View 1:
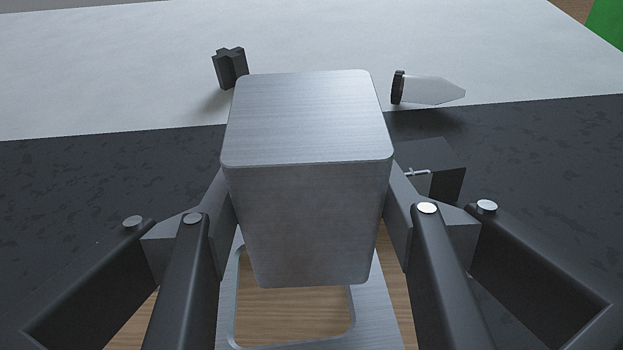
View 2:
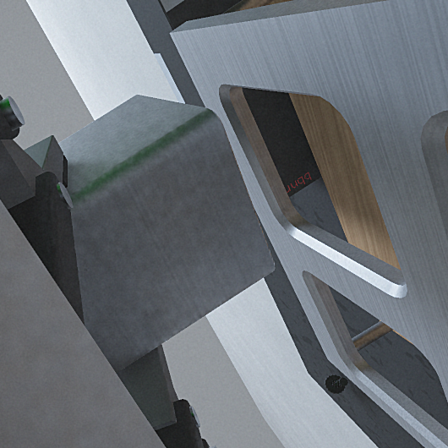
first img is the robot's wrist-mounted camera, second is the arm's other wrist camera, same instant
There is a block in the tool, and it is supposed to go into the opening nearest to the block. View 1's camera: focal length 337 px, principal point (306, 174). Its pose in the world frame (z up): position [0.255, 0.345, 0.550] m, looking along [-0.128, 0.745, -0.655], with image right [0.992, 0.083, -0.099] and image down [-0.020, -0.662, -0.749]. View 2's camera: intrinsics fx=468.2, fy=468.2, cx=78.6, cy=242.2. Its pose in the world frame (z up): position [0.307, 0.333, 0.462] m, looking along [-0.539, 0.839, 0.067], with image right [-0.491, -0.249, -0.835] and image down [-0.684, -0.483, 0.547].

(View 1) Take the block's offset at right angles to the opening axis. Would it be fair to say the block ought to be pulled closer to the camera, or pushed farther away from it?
pulled
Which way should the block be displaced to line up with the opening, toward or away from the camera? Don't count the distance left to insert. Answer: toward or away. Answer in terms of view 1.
toward
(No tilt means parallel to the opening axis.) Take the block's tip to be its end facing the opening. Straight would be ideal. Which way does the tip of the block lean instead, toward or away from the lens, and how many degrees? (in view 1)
Away from the lens, 6°
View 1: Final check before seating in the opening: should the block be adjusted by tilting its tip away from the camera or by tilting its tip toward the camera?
It should be adjusted by tilting its tip 6° toward the camera.
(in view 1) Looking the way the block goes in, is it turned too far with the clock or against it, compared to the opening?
With it
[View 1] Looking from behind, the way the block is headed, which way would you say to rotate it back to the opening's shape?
Counterclockwise.
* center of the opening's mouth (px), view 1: (289, 283)
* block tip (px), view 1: (310, 238)
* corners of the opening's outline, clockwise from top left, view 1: (238, 246), (335, 233), (353, 331), (230, 347)
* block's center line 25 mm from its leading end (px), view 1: (309, 201)
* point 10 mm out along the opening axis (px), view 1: (285, 271)
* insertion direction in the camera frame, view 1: [0.10, 0.75, 0.66]
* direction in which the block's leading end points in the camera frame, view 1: [0.03, 0.69, 0.72]
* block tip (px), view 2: (200, 176)
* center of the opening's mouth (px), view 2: (301, 182)
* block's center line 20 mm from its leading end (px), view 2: (135, 217)
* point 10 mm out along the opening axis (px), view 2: (266, 204)
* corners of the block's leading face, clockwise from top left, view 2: (133, 92), (218, 108), (280, 275), (189, 217)
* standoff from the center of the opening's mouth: 19.0 mm
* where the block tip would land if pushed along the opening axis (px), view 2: (263, 135)
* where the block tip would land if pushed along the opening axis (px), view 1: (314, 263)
